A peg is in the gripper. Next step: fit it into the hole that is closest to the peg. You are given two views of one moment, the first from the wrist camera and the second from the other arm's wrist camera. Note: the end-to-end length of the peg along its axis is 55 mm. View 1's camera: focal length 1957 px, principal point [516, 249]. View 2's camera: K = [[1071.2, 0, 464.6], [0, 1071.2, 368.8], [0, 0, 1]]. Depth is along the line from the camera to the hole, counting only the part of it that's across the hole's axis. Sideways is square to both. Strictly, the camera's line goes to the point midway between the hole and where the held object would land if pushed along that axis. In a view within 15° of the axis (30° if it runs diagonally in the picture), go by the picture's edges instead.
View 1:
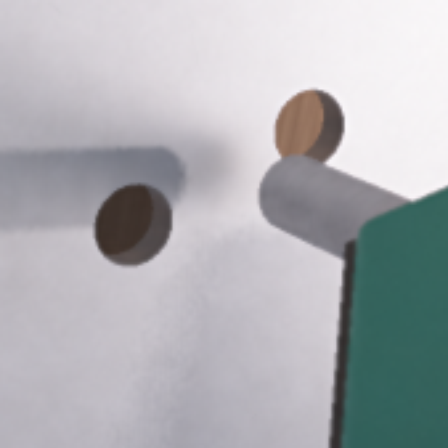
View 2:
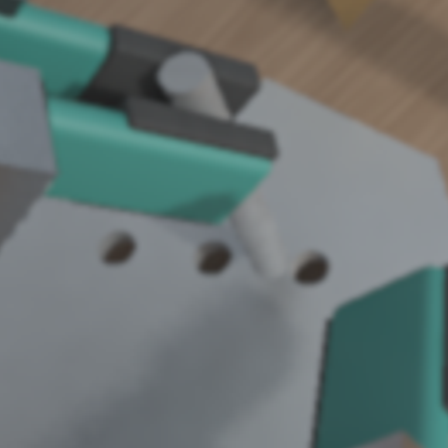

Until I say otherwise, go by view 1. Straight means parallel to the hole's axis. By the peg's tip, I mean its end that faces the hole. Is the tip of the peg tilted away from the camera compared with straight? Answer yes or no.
yes
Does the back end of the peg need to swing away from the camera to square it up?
Yes
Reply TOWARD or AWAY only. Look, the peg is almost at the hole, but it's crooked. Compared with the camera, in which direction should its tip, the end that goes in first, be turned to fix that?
TOWARD
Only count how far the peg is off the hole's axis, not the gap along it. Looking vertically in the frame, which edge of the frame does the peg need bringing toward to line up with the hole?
The top edge
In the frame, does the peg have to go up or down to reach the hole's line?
It has to go up in the frame.
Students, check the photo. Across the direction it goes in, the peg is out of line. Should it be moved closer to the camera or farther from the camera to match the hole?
Farther
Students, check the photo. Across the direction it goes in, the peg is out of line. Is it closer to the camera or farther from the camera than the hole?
Closer
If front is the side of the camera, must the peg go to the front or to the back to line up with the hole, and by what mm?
To the back, 2 mm.
